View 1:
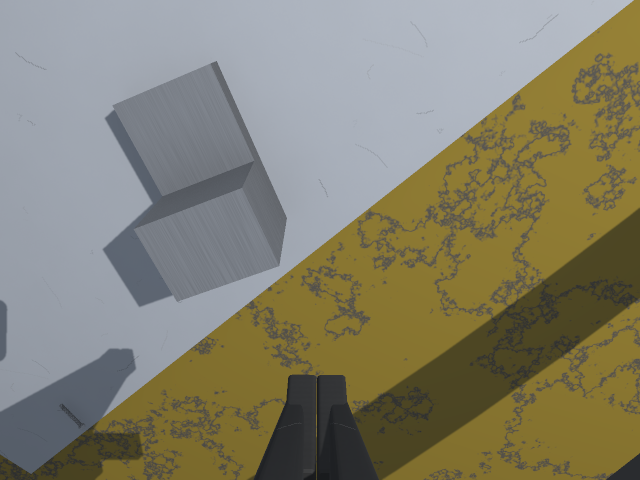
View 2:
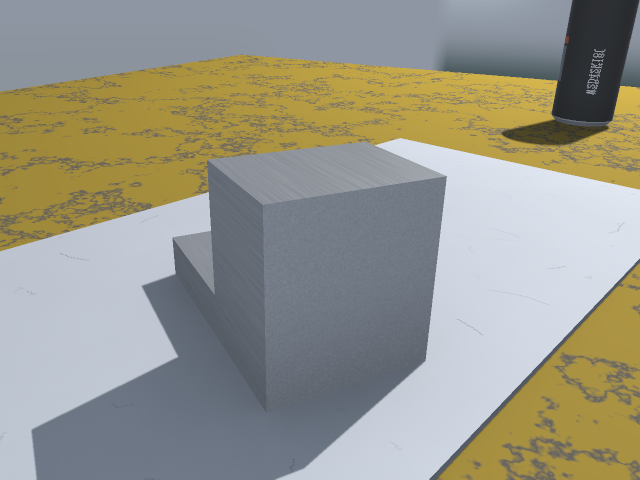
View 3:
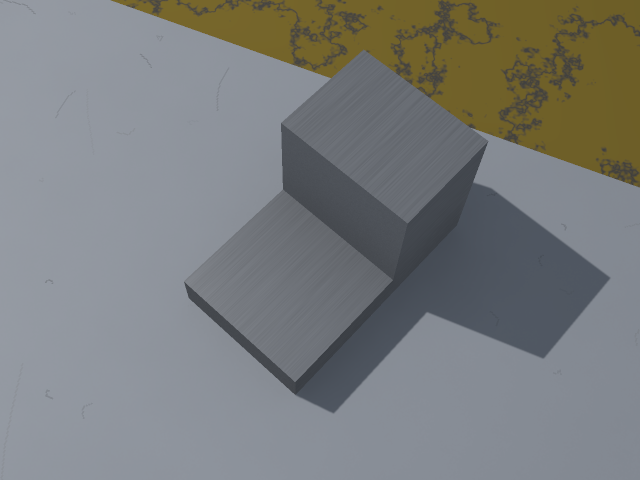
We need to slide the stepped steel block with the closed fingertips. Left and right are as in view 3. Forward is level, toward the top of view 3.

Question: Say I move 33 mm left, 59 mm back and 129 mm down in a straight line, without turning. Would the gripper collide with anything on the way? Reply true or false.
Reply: false
